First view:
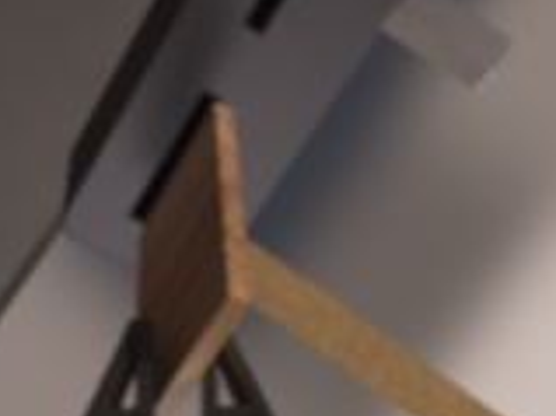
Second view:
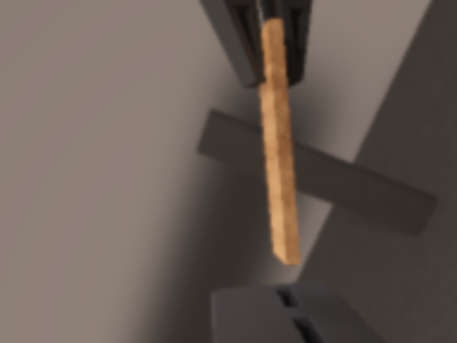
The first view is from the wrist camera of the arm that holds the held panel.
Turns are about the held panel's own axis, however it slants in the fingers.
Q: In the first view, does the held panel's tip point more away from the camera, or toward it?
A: Away
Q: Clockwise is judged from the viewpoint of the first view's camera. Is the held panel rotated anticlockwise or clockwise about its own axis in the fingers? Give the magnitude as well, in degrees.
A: Clockwise, 27 deg
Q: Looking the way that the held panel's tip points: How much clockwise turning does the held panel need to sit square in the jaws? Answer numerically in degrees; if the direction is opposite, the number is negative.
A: -27
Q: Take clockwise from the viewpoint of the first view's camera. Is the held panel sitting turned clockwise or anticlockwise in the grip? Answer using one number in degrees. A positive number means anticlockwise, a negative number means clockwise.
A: -27
